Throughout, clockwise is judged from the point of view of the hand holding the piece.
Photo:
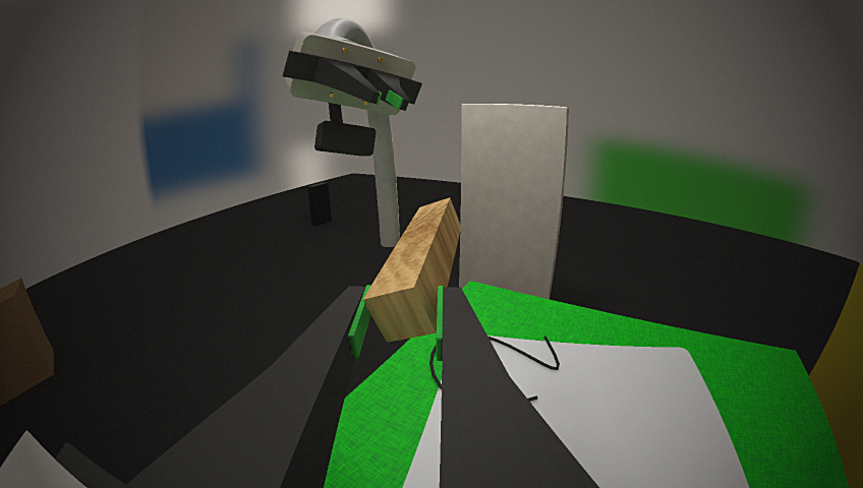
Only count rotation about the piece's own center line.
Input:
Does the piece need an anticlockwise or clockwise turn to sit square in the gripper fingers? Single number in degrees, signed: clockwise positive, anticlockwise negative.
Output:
20
